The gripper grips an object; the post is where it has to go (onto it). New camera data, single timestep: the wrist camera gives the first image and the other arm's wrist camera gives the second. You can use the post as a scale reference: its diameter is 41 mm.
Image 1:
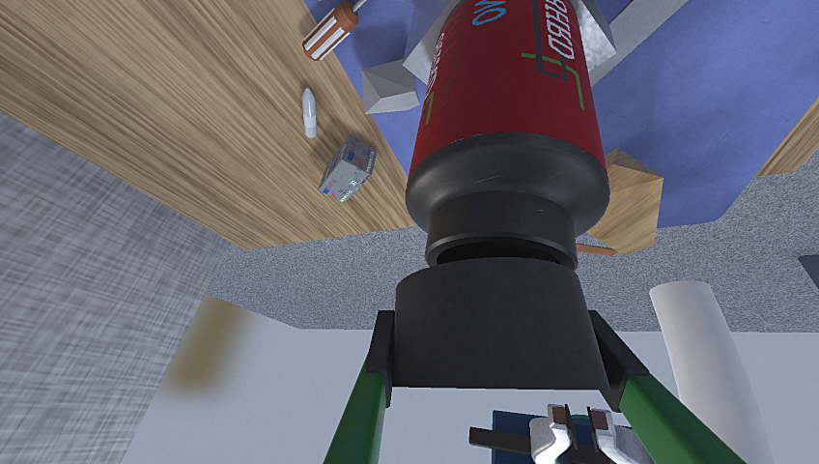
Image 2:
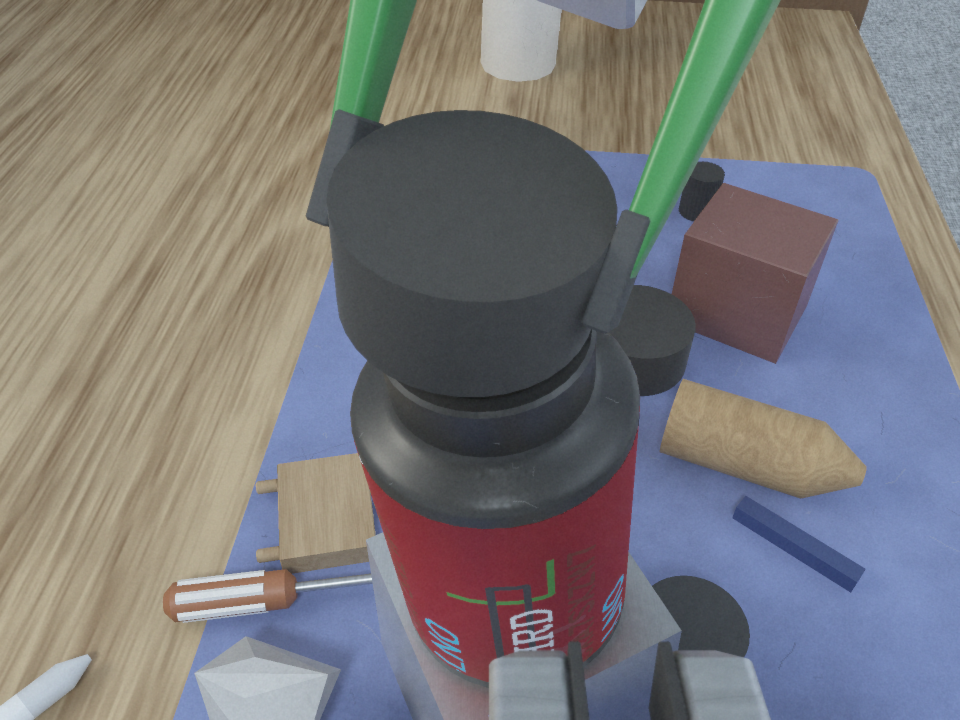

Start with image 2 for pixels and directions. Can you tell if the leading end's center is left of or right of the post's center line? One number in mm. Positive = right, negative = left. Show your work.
Leading end at (466, 295), post at (486, 330)
Gap along the axis ≈ 7.3 mm
Pushed straight on, it lands at (470, 323)
Its miss has a component of 14.6 px left
Scale that way ≈ 5.32 px/mm
Offset = 14.6 / 5.32 = 2.7 mm
Answer: -2.7
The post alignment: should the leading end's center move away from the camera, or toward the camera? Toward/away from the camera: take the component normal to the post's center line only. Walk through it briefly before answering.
Image 2: leading end at (466, 295), post at (486, 330)
Image 1: leading end at (481, 290), post at (495, 268)
Let g be the gap along the axis, d the offset away from image 2's camera, and s the offset to the right in image 2
s ≈ -2.8 mm
In image 2 it looks 6.7 mm out along the axis: 0.7 g + 0.71 d + 0.01 s = 6.7
In image 1 it looks 6.3 mm out along the axis: 0.93 g - 0.34 d - 0.13 s = 6.3
Solving: g = 7.2 mm, d = 2.3 mm
Answer: Toward
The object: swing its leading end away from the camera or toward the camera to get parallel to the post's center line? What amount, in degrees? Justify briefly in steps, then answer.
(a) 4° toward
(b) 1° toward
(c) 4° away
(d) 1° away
Leading end at (466, 295)
20 mm back along its center line: (472, 211)
If it were straight, that would be at (455, 207)
The difference has a component of 4.9 px toward the camera
At about 3.74 px/mm, that's 4.9 / 3.74 = 1.3 mm
Its rear end leans asin(1.3 / 20) = 4° that way, so its leading end points away from the camera
Answer: a
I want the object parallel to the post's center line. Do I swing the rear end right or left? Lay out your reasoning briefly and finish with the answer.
Leading end at (466, 295)
20 mm back along its center line: (472, 211)
If it were straight, that would be at (455, 207)
The difference has a component of 16.7 px right
At about 6.05 px/mm, that's 16.7 / 6.05 = 2.8 mm
Its rear end leans asin(2.8 / 20) = 8° that way, so its leading end points left
Answer: Left
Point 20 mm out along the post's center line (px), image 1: (493, 342)
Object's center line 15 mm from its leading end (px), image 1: (488, 349)
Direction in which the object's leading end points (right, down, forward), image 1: [0.01, -0.88, 0.47]
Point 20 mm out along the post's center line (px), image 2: (476, 248)
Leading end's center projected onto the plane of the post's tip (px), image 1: (482, 265)
